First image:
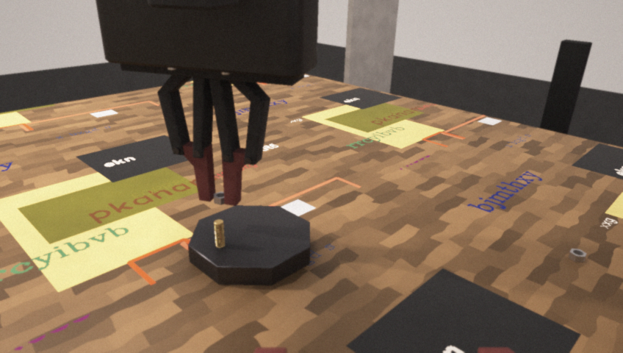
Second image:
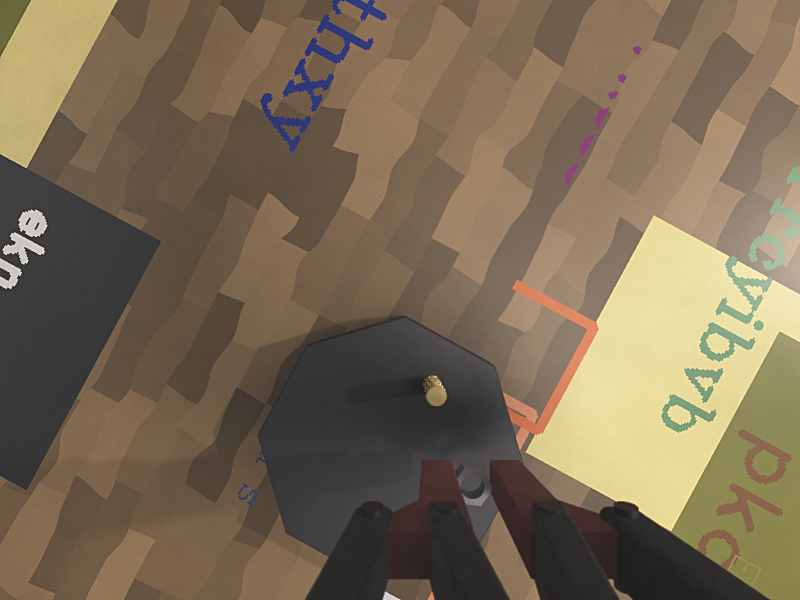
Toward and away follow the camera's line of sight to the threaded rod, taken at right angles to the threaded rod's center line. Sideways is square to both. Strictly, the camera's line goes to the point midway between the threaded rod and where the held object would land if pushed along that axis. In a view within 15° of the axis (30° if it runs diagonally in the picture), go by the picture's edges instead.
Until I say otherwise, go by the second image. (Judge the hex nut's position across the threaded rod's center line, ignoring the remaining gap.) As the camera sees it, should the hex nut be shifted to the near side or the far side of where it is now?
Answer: the near side

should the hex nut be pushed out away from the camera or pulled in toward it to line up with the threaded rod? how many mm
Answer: pulled in toward the camera, 25 mm
